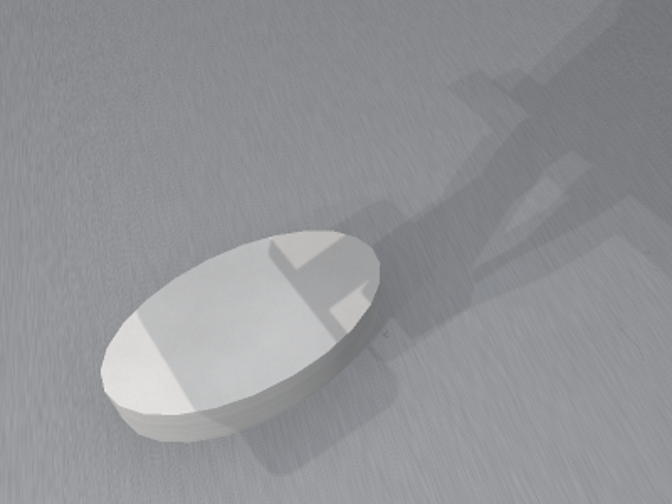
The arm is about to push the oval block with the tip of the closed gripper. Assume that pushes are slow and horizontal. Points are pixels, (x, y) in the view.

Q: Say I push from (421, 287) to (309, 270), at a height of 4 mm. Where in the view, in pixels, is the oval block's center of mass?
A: (251, 331)

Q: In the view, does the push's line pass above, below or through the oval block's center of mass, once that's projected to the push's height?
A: Above it

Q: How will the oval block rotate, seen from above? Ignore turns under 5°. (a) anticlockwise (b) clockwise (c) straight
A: a
